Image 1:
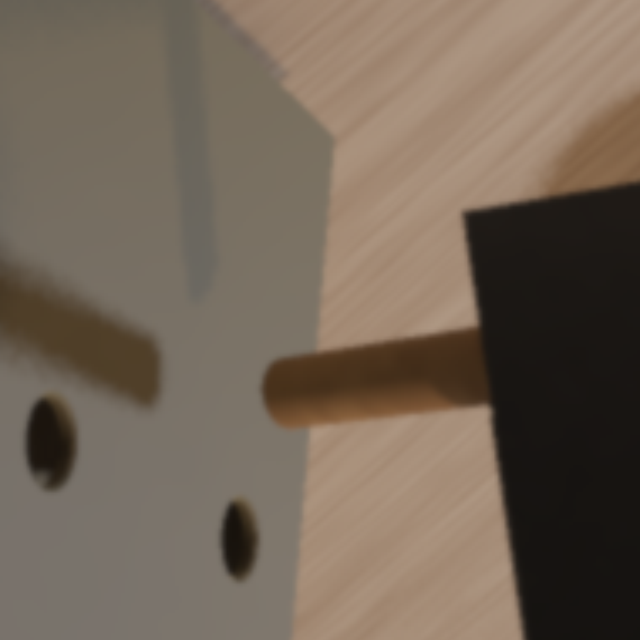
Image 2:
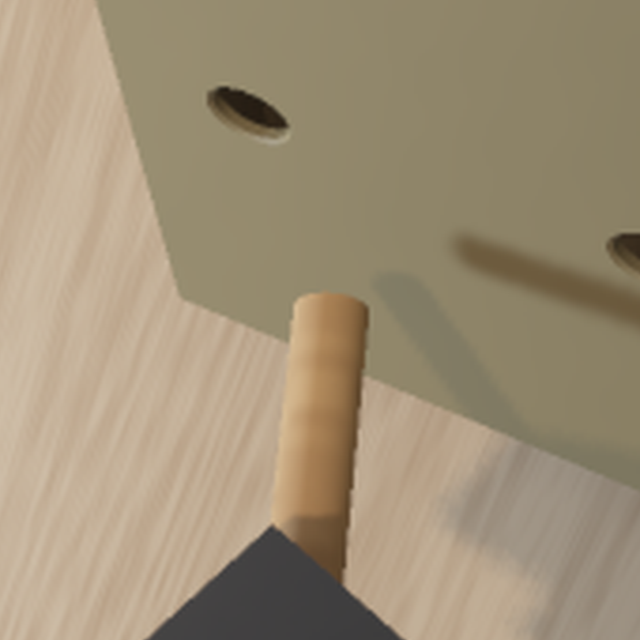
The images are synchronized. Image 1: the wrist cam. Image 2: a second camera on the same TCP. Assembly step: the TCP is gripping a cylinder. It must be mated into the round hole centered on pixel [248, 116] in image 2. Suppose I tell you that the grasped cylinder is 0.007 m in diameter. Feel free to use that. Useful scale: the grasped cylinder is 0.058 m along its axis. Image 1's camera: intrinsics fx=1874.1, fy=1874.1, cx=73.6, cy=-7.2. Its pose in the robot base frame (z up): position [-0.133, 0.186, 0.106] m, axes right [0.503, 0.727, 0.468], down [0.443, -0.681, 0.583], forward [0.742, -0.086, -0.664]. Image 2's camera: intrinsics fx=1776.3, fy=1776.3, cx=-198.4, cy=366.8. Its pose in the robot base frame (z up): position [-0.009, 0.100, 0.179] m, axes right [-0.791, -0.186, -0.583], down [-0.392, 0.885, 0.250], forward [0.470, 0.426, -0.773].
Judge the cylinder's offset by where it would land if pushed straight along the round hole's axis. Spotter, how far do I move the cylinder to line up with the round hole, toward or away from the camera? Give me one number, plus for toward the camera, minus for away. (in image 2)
+7 mm

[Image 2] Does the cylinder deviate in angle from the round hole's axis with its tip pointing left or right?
Left

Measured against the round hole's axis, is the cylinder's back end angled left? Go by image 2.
No

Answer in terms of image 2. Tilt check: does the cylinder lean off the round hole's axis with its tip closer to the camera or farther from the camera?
Farther

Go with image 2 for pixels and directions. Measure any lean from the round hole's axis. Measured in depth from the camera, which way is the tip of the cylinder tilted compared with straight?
Away from the camera
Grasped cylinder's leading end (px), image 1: (287, 393)
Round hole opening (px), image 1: (240, 539)
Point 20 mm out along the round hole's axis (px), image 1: (422, 545)
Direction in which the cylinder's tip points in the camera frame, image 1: [-0.61, 0.26, 0.75]
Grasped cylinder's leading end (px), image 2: (331, 309)
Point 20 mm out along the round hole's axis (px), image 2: (145, 287)
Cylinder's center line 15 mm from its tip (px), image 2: (316, 453)
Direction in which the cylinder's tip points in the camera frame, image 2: [0.20, -0.91, 0.37]
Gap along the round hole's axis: 10 mm
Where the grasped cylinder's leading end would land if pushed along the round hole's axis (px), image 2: (381, 223)
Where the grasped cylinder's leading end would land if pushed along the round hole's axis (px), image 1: (195, 393)

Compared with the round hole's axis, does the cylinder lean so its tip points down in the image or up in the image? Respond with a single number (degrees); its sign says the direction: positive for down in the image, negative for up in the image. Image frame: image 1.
+4
